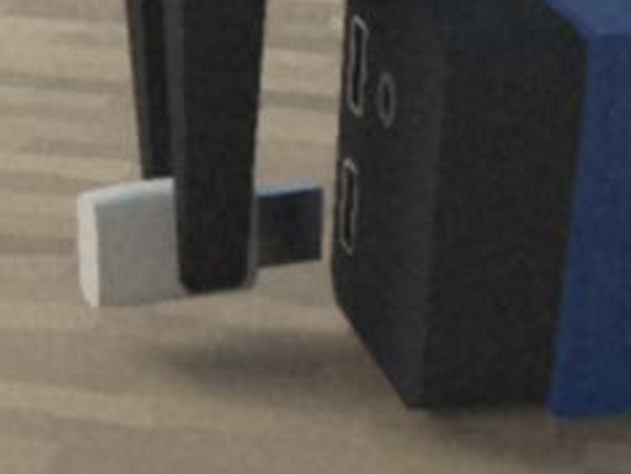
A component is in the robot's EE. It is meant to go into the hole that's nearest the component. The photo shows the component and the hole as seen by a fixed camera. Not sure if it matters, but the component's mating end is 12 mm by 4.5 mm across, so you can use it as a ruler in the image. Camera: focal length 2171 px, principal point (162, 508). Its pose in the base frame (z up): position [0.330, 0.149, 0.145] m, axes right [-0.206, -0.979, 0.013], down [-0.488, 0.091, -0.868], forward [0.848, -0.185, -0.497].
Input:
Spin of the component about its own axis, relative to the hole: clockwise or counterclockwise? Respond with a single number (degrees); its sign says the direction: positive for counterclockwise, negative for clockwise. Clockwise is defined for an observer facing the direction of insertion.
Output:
5
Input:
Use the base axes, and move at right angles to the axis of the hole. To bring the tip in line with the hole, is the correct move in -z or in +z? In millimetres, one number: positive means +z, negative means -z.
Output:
4
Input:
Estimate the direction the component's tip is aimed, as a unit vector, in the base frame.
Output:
[0.15, -0.99, 0.00]
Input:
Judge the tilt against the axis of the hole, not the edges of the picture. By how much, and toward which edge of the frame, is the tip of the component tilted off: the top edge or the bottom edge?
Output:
3° toward the top edge
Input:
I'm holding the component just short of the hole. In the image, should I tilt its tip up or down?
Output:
Down
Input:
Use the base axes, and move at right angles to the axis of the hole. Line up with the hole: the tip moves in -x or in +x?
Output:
-x
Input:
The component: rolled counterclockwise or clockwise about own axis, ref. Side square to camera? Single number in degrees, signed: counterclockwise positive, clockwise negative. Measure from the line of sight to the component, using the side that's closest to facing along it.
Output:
-19
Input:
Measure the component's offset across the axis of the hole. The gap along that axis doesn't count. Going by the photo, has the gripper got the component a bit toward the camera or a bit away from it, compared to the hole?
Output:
A bit away from the camera, 7 mm.
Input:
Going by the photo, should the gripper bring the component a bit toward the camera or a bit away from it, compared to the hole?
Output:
A bit toward the camera, 7 mm.
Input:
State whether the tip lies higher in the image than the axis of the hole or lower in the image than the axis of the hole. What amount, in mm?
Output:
Lower, 2 mm
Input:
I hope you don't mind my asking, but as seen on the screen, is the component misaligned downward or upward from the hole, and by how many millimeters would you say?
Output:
Downward, 2 mm
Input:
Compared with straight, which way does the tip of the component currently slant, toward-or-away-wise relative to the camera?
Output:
Away from the camera
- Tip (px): (317, 220)
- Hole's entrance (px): (349, 206)
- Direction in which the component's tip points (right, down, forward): [0.94, -0.16, 0.31]
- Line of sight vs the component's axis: 67 degrees
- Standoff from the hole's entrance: 3 mm
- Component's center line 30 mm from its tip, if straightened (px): (129, 233)
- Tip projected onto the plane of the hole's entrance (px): (337, 218)
